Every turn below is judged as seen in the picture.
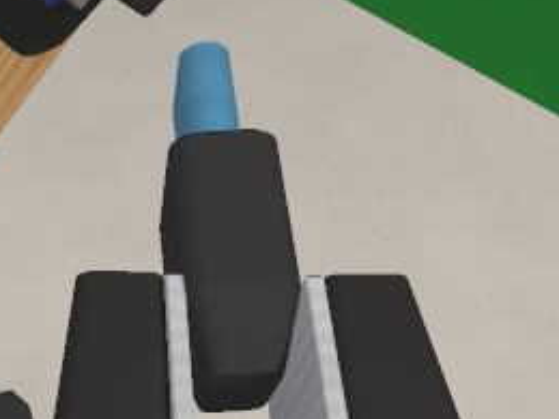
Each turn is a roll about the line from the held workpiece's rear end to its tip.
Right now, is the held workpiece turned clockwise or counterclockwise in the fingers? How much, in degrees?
Counterclockwise, 3°
